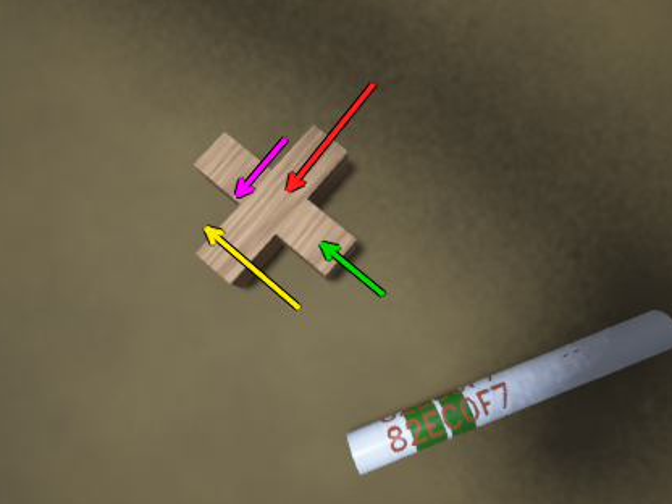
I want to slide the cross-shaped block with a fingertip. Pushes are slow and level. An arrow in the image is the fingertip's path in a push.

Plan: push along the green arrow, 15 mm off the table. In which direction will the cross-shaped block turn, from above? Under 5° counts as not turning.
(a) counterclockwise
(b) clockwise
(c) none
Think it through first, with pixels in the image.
The push goes from (382, 293) to (323, 245).
In the image, it goes mostly left.
The center of mass is at (277, 208).
The push's line passes through the center of mass.
Pushing left, through the center of mass, slides it with almost no turn.
Answer: c
